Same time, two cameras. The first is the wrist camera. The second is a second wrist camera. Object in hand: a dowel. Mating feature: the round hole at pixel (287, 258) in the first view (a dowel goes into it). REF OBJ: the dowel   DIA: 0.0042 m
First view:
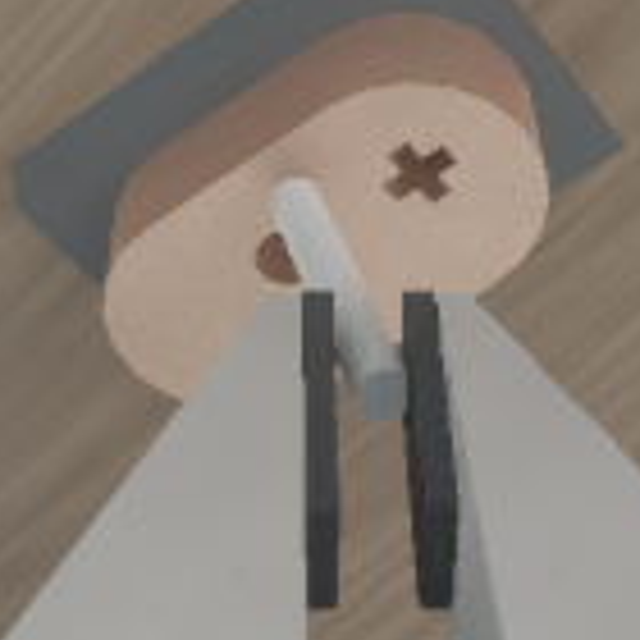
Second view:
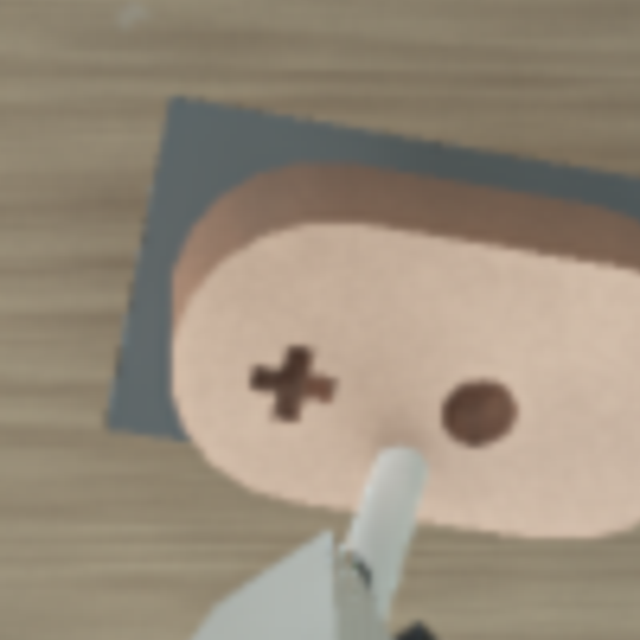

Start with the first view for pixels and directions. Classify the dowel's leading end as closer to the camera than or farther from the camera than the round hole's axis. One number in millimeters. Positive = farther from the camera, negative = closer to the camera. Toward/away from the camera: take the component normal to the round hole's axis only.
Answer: -7.3
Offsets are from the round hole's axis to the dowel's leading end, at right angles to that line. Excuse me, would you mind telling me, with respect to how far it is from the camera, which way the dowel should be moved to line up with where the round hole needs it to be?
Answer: Farther from the camera
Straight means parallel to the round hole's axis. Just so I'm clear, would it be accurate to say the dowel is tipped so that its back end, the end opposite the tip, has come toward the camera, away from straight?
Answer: Yes
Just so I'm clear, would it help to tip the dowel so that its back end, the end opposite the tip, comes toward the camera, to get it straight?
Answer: No
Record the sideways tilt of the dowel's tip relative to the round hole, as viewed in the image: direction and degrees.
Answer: Left, 11°
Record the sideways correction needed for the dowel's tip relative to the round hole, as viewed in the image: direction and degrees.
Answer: Right, 11°
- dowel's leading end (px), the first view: [294, 200]
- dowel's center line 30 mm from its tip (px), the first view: [380, 388]
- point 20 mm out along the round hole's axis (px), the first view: [287, 415]
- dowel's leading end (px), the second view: [401, 470]
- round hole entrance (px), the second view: [479, 413]
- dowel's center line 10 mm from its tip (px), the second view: [380, 535]
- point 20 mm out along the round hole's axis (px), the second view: [519, 560]
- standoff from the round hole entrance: 1.3 mm
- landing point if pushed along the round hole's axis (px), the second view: [399, 462]
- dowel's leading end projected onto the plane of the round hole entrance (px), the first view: [294, 191]
